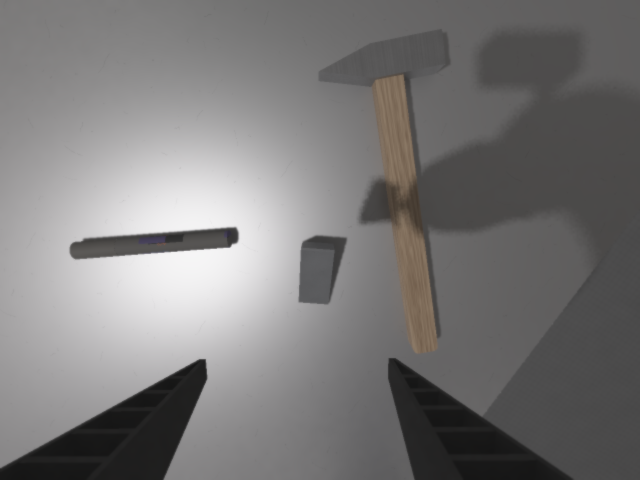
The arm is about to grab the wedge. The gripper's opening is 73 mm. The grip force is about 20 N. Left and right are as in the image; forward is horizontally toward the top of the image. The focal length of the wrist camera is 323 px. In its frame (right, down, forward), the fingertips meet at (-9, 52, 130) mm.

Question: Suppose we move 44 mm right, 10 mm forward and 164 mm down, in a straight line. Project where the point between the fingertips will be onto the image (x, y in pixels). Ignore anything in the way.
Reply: (359, 252)

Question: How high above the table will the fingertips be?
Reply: 12 mm

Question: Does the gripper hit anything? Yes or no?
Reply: Yes
